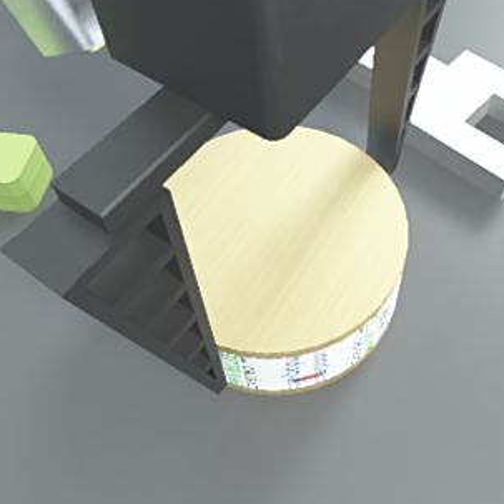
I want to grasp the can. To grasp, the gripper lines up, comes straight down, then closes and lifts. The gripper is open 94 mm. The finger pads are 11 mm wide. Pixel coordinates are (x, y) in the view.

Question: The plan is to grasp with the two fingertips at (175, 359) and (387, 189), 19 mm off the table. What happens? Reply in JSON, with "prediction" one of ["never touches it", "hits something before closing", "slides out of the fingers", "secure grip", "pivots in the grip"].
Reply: {"prediction": "secure grip"}
